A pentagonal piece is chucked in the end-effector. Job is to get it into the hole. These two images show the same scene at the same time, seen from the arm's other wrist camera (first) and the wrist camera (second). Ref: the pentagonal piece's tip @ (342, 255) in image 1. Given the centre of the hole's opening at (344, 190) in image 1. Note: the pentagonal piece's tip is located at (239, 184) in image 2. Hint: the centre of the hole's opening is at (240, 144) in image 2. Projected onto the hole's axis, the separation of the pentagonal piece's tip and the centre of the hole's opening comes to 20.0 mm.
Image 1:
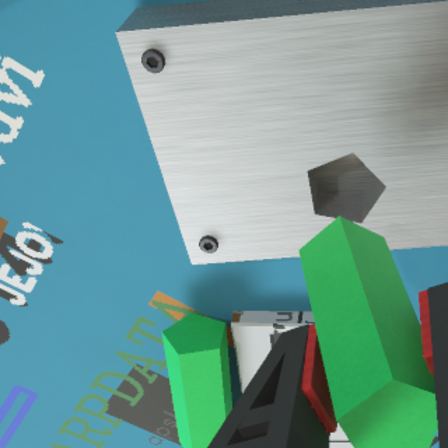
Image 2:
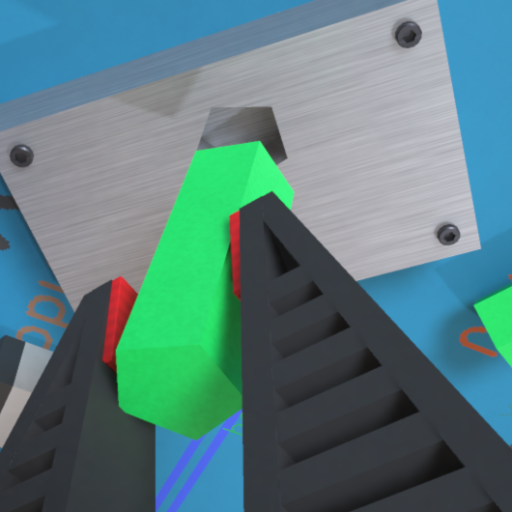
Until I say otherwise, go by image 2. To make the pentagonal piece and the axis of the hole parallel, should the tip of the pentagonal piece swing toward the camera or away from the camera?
Away
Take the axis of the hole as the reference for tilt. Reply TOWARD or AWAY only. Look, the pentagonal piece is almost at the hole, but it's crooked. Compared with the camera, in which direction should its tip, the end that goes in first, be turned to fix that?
AWAY
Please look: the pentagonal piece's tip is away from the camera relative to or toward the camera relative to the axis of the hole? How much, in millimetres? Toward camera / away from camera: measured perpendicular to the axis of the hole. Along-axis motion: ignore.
Toward, 3 mm
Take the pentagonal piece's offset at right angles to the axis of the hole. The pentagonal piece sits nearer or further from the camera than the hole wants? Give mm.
Nearer, 3 mm.
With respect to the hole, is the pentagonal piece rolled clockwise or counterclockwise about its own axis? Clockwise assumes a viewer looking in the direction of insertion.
Counterclockwise
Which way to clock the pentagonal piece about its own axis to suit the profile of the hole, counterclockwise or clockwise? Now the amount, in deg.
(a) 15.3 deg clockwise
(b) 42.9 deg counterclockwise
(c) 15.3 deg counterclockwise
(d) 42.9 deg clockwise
a
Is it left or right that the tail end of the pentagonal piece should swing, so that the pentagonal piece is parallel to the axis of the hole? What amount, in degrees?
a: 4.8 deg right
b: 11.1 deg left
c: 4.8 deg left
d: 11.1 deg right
d
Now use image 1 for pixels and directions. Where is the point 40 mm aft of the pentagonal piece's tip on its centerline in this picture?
(386, 397)
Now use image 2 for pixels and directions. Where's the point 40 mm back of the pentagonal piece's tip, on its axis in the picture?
(185, 360)
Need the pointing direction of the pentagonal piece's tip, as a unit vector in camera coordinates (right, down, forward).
[0.21, -0.63, 0.75]
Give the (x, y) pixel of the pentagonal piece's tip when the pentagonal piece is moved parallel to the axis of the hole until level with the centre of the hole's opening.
(236, 130)
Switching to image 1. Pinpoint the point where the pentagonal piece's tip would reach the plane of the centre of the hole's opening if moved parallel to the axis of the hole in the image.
(345, 202)
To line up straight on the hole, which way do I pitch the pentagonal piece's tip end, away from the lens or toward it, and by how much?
Toward the lens, 2.8°
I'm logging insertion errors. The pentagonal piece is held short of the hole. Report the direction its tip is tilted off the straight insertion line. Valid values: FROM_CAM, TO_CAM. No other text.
FROM_CAM
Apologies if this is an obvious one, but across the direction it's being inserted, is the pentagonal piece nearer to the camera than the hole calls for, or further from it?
further
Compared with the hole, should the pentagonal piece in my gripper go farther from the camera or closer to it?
It should go closer to the camera.
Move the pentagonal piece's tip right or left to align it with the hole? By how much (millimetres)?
0 mm
